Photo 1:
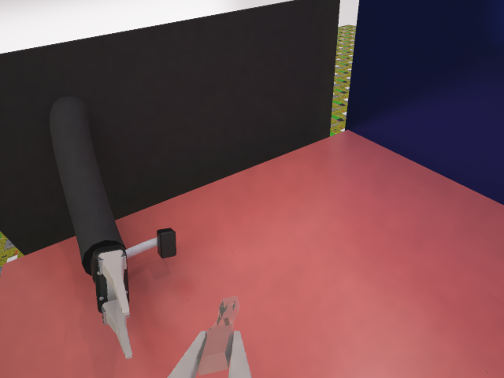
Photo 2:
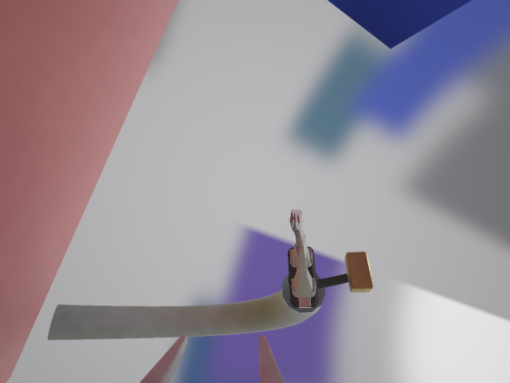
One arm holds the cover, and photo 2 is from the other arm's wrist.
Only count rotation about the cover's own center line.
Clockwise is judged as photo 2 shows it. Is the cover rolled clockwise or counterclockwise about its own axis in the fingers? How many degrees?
clockwise, 13°
